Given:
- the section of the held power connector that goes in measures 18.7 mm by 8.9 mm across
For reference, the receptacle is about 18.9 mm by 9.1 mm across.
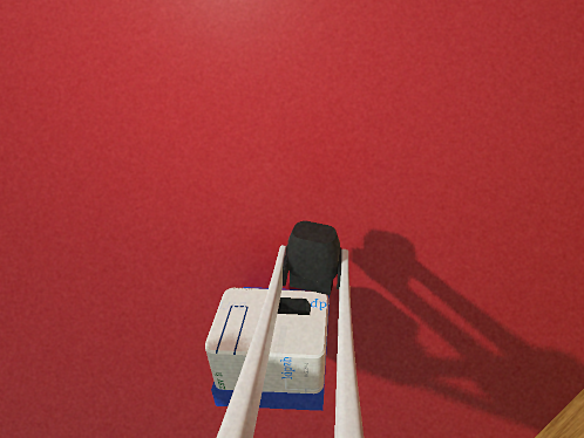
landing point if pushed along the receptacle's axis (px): [312, 312]
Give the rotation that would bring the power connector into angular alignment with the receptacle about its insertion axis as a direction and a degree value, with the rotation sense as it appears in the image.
anticlockwise 11 deg
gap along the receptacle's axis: 2.18 cm
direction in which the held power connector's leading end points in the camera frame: [-0.07, 0.85, 0.51]
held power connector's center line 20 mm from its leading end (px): [313, 252]
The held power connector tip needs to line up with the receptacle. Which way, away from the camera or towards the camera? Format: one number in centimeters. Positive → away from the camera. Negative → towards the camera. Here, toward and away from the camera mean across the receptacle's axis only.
0.44
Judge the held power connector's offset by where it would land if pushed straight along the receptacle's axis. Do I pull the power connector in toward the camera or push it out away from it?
Push it out away from the camera, 4.4 mm.
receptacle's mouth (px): [291, 305]
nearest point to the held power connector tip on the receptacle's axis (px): [290, 276]
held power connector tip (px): [312, 283]
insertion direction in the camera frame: [-0.06, 0.86, 0.52]
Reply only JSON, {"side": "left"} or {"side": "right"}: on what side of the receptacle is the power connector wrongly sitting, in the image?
{"side": "right"}
